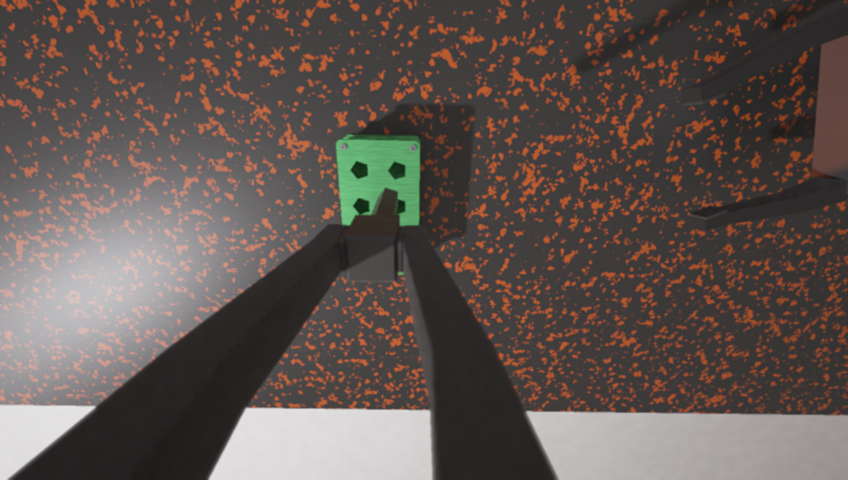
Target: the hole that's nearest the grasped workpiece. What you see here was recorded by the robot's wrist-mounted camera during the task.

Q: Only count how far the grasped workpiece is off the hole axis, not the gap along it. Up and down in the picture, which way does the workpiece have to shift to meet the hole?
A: Up

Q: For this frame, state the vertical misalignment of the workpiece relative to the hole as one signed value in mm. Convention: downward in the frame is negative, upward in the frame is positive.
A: -1.3 mm

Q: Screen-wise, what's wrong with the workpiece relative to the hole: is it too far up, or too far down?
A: It's too far down on the screen.
